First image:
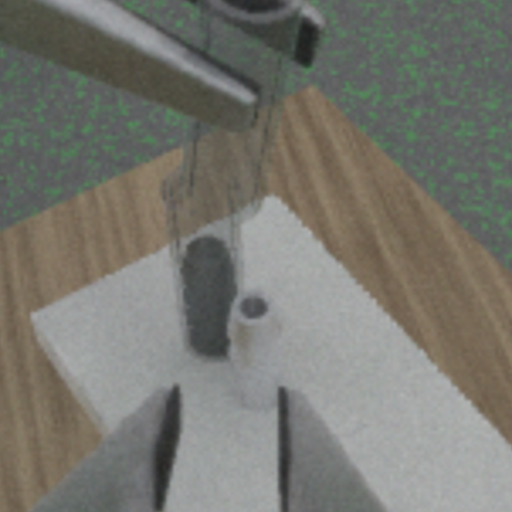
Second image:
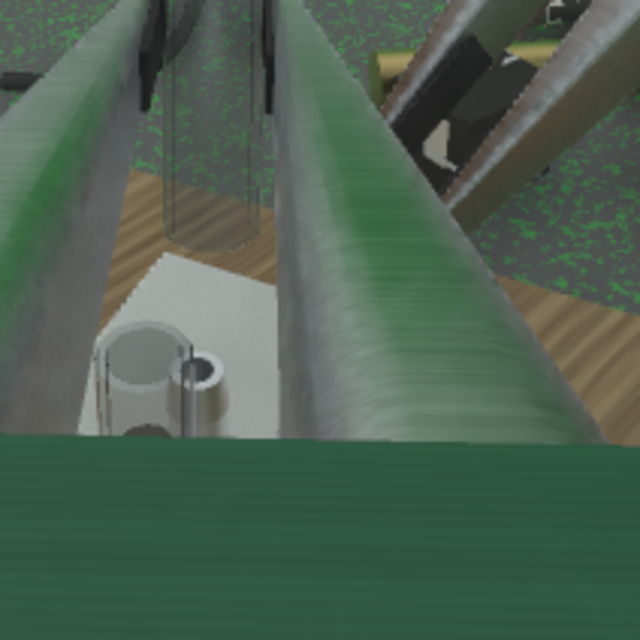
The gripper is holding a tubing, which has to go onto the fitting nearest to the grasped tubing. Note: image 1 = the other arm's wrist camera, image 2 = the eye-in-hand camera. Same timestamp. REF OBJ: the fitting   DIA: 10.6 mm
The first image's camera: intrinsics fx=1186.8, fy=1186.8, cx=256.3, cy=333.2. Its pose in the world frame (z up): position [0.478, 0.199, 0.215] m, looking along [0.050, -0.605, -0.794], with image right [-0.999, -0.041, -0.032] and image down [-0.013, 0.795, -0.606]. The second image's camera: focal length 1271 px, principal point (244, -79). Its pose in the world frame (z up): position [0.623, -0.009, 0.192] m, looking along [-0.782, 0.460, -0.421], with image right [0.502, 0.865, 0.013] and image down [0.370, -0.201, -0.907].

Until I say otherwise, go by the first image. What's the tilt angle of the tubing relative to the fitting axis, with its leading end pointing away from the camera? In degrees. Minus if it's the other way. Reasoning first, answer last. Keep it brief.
Leading end at (221, 192)
30 mm back along its center line: (241, 62)
If it were straight, that would be at (210, 47)
The difference has a component of 14.7 px nearer to the camera
At about 4.52 px/mm, that's 14.7 / 4.52 = 3.3 mm
Its rear end leans asin(3.3 / 30) = 6° that way, so its leading end points further from the camera
Answer: 6
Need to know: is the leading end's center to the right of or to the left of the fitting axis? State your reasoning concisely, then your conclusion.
Leading end at (221, 192), fitting at (253, 307)
Gap along the axis ≈ 30.5 mm
Pushed straight on, it lands at (230, 308)
Its miss has a component of 22.8 px to the left
Scale that way ≈ 5.4 px/mm
Offset = 22.8 / 5.4 = 4.2 mm
Answer: left
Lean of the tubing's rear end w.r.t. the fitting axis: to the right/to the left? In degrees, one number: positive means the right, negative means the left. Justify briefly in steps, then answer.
Leading end at (221, 192)
30 mm back along its center line: (241, 62)
If it were straight, that would be at (210, 47)
The difference has a component of 30.5 px to the right
At about 6.95 px/mm, that's 30.5 / 6.95 = 4.4 mm
Its rear end leans asin(4.4 / 30) = 8° that way, so its leading end points to the left
Answer: 8
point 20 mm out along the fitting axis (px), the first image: (249, 234)
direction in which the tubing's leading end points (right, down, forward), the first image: [-0.12, 0.52, 0.85]
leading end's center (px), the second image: (211, 229)
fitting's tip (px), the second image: (197, 369)
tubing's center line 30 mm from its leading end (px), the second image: (213, 34)
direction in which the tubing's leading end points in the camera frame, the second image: [-0.01, 0.97, 0.25]
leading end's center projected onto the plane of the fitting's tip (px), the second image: (211, 386)
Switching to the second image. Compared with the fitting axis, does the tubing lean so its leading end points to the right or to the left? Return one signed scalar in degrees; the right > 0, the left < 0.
0
